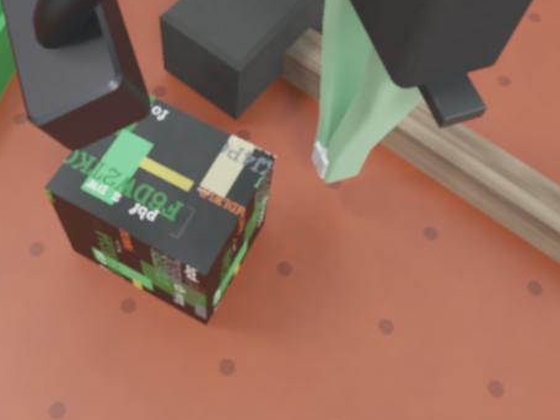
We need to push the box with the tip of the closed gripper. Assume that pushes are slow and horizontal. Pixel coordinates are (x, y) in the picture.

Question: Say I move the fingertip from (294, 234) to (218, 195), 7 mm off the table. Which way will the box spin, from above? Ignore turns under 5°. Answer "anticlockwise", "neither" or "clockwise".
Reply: anticlockwise
